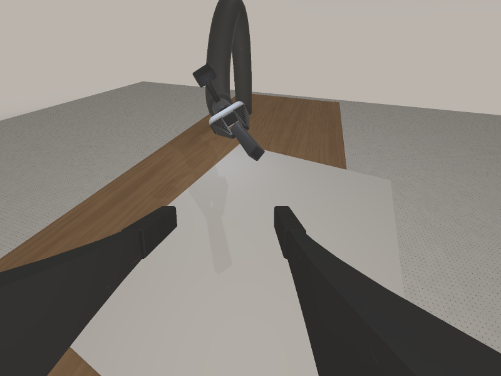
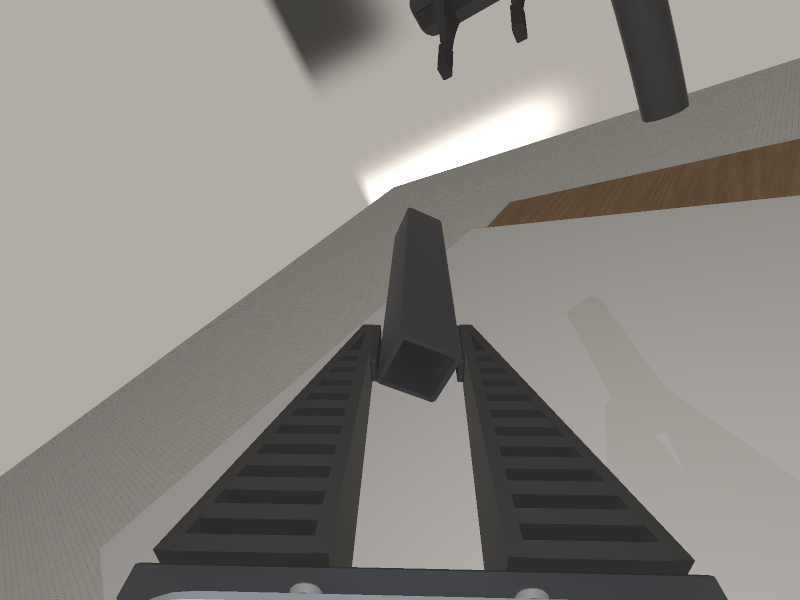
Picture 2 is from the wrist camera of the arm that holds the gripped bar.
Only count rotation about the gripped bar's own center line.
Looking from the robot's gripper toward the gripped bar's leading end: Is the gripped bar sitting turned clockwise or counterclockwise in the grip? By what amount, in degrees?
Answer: 25 degrees clockwise
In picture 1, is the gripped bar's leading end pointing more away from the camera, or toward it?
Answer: toward
